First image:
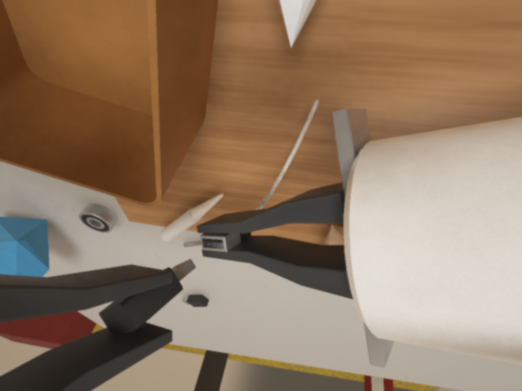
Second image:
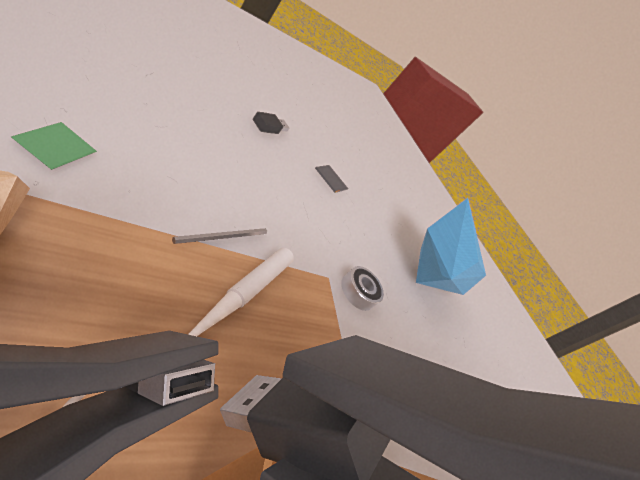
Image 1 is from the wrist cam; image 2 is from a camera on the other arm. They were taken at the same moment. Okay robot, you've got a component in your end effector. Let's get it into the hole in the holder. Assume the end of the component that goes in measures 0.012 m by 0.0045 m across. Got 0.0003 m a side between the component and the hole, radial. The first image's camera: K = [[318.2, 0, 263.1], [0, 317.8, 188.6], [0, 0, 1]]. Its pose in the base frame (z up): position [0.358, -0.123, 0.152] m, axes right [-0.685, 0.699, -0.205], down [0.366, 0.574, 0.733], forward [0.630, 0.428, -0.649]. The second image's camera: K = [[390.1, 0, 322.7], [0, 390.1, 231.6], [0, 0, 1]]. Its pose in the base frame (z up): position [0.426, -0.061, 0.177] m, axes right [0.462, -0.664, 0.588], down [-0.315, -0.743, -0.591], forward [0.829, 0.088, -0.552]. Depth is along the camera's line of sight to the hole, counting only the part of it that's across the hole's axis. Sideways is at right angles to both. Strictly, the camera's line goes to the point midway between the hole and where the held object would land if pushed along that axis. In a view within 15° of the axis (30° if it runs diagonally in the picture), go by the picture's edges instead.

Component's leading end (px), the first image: (185, 266)
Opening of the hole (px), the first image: (212, 243)
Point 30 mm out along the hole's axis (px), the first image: (168, 270)
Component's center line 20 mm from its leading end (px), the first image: (150, 294)
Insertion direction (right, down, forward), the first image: [0.46, -0.21, 0.86]
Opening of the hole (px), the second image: (191, 383)
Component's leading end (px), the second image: (241, 399)
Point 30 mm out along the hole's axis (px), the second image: (271, 416)
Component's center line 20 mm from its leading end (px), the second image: (310, 412)
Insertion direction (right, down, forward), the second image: [-0.79, 0.01, 0.62]
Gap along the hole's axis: 21.8 mm
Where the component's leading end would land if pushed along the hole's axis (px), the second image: (186, 377)
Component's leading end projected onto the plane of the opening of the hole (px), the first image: (215, 247)
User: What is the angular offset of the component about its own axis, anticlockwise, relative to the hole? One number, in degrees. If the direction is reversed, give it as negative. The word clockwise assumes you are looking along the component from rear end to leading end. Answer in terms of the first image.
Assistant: +24
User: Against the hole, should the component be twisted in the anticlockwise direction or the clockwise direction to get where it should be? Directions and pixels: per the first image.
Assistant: clockwise
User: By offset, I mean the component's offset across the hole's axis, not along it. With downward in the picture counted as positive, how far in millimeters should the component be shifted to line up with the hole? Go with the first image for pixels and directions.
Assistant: -2.4 mm
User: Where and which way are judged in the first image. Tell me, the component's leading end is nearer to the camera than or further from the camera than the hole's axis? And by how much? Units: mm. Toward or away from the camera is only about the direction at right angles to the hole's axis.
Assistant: 0.5 mm nearer
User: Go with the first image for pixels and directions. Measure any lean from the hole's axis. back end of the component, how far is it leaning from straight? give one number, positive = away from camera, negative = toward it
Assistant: +4°
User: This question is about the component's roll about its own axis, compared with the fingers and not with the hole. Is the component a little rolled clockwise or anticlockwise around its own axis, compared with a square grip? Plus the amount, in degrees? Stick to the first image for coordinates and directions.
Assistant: 24 degrees anticlockwise
